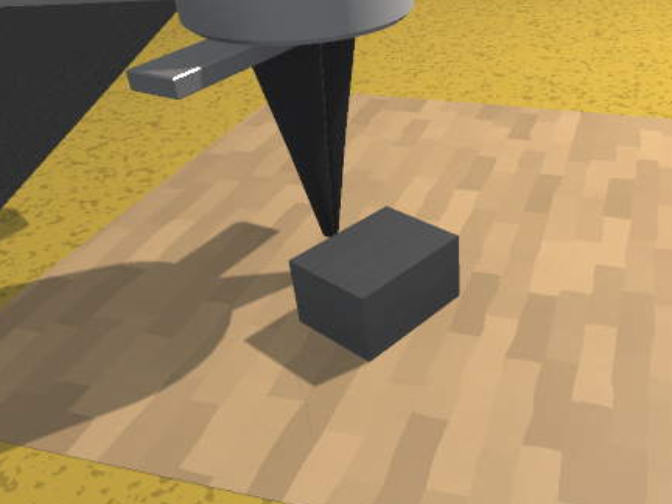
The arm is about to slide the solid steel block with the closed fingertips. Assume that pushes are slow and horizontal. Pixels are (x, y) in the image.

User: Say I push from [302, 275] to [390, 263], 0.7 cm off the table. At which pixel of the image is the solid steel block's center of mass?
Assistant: [378, 278]

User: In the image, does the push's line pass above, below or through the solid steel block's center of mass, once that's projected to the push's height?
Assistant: Above it

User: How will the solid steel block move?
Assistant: It slides, and turns clockwise by about 25° (seen from above).
